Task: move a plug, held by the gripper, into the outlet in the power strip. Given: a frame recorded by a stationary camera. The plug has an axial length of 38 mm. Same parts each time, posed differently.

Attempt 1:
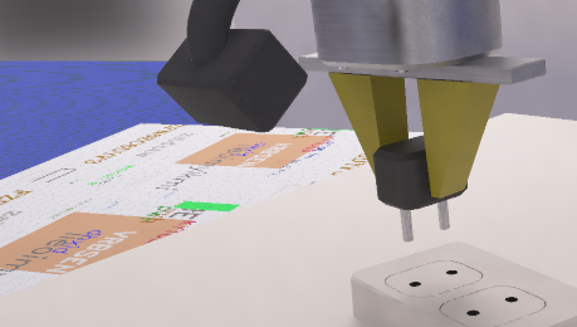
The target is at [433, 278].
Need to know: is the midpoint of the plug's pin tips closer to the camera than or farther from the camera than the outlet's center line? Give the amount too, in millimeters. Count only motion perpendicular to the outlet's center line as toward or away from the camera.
3 mm farther

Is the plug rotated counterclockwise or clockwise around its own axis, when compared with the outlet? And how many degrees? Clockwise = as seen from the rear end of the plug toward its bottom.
2 degrees counterclockwise
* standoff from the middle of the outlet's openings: 18 mm

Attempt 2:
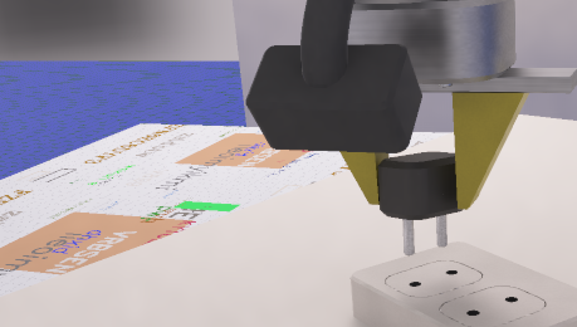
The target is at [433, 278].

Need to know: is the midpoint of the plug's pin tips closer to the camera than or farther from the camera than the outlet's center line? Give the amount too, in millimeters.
2 mm closer

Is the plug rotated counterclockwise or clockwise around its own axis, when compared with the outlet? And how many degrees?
9 degrees counterclockwise
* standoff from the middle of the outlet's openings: 13 mm

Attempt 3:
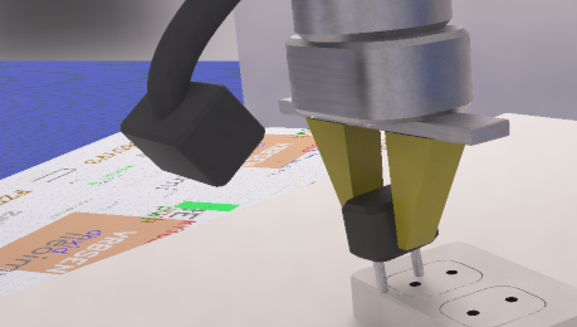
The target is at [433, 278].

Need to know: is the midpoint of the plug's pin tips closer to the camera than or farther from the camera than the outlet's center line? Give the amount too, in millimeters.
6 mm closer

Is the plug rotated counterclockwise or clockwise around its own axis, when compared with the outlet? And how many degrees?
4 degrees counterclockwise
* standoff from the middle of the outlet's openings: 1 mm

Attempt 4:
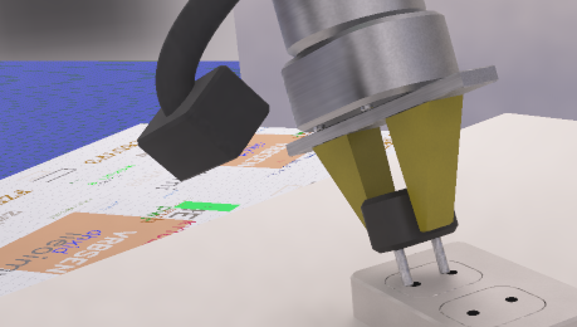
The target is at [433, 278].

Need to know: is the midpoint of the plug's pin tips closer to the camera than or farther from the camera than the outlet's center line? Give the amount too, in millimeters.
3 mm closer

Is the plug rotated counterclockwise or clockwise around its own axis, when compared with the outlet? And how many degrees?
1 degree counterclockwise
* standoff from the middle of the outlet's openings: 1 mm

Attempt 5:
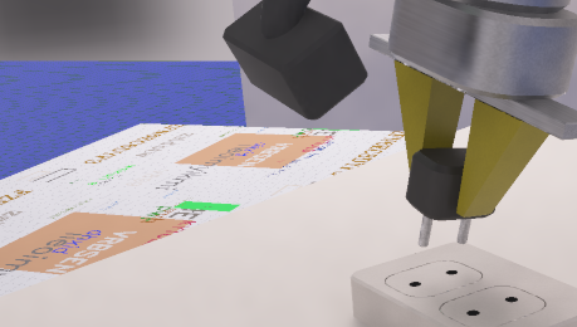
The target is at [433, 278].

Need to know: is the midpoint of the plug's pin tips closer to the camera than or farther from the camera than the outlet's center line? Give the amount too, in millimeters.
5 mm farther

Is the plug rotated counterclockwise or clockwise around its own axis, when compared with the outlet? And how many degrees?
6 degrees clockwise
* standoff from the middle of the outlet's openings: 13 mm

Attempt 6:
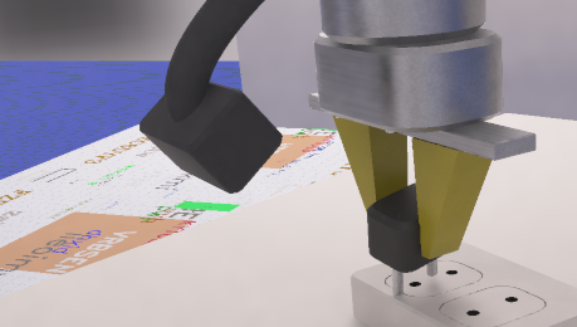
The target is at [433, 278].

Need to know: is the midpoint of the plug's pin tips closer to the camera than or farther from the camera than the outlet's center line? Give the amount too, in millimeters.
9 mm closer

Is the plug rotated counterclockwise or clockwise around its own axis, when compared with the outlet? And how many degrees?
8 degrees counterclockwise
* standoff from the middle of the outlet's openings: 2 mm
